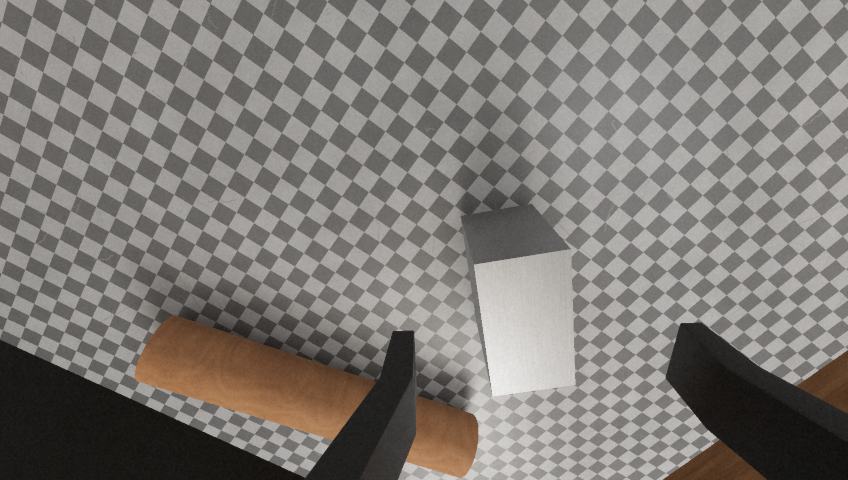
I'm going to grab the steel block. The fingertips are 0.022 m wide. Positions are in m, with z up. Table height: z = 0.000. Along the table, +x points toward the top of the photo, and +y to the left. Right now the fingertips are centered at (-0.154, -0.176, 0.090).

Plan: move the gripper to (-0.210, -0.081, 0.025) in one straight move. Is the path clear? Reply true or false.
false
